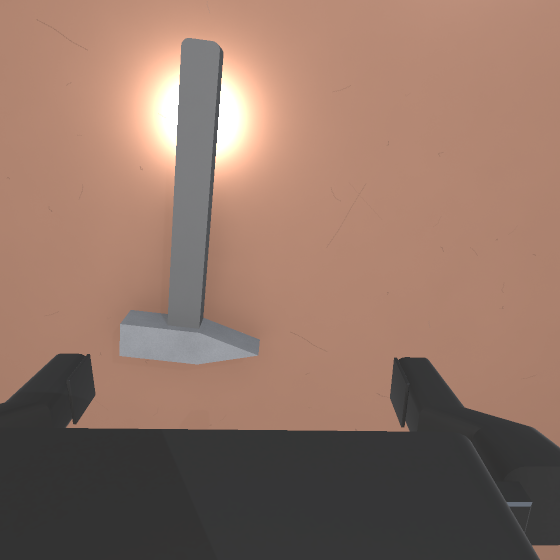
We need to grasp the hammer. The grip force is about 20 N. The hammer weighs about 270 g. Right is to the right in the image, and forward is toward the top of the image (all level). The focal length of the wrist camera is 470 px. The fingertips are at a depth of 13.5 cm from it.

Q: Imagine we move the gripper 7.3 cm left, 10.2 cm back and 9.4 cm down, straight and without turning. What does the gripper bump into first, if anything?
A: Nothing

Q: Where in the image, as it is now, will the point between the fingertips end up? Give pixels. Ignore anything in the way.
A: (126, 449)

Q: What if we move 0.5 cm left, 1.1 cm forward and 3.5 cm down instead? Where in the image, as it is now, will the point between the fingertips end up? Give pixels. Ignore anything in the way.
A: (235, 296)

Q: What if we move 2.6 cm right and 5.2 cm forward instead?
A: (340, 193)

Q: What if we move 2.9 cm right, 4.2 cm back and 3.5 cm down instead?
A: (326, 423)
